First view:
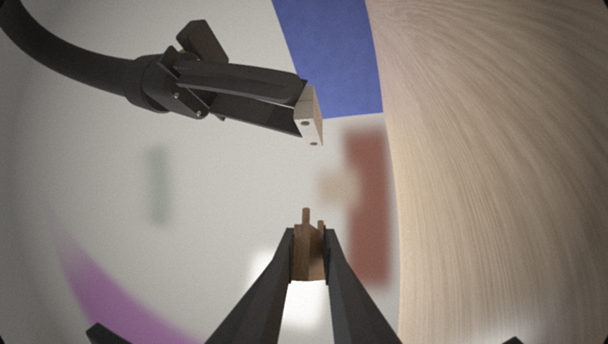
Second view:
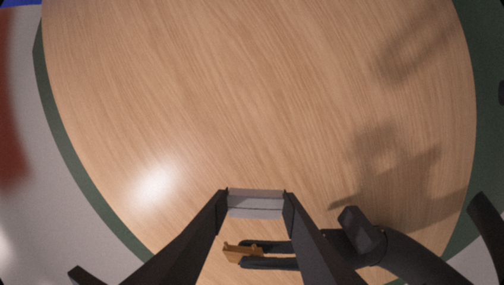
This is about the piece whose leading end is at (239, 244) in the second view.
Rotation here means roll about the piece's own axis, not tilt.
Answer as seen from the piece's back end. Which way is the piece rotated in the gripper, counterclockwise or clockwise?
Counterclockwise
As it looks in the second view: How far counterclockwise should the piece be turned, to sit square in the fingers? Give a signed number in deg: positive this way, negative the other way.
19
